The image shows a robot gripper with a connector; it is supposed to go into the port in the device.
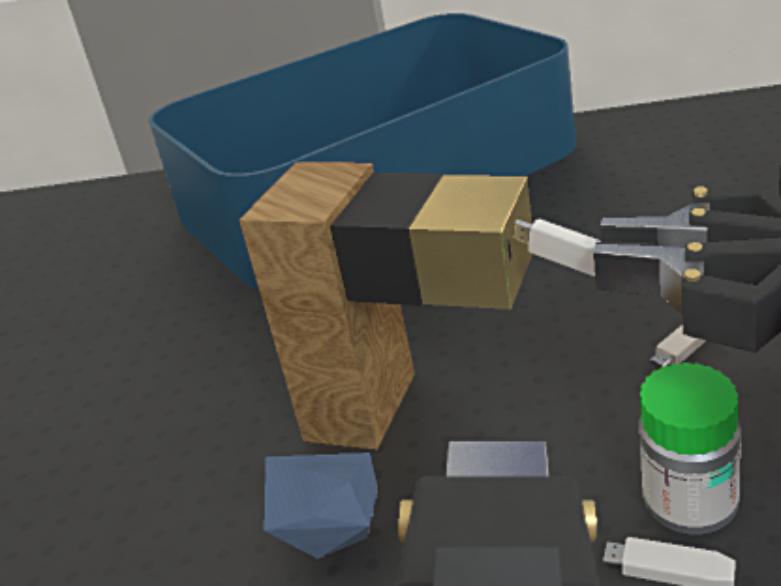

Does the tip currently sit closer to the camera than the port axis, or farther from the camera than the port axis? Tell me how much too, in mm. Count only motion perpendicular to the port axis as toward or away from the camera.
Hard to tell from this view: somewhere between 6.0 mm closer and 6.0 mm farther. A closer look or another angle would help.

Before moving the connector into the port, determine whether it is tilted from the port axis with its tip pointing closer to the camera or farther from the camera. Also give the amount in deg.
farther, 6°

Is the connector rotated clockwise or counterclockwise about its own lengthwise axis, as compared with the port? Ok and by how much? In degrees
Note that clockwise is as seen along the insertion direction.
Can't tell exactly from this view: somewhere between 30° clockwise and 8° counterclockwise. I'd look again from closer, or from another side.

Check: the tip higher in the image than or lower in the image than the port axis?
higher

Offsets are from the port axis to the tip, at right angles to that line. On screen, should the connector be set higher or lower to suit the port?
lower
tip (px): [515, 229]
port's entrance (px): [509, 250]
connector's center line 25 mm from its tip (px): [579, 252]
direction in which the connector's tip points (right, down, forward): [-0.88, -0.29, 0.38]
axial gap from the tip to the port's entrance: 2.7 mm
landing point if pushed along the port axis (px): [508, 228]
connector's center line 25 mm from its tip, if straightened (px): [584, 231]
